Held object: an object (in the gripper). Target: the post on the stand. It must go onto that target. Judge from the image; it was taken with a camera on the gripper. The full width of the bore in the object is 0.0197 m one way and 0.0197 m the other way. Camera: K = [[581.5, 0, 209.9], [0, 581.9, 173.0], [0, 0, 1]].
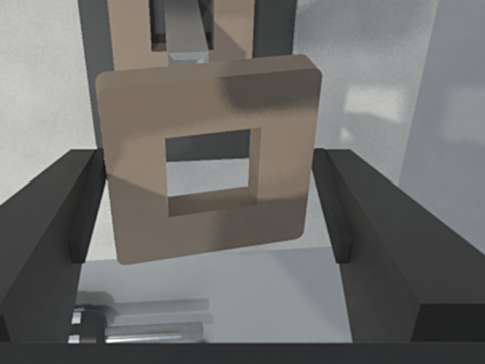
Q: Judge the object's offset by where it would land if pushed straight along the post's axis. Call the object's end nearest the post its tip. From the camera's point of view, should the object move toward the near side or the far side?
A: Toward the near side.

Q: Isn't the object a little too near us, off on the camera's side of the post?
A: No

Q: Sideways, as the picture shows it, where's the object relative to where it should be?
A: Too far right

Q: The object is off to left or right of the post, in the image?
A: Right

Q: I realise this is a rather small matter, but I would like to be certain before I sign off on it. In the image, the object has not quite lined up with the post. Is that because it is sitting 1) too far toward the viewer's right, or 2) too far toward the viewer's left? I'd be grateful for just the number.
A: 1

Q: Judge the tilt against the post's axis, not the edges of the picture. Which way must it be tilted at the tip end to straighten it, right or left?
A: right
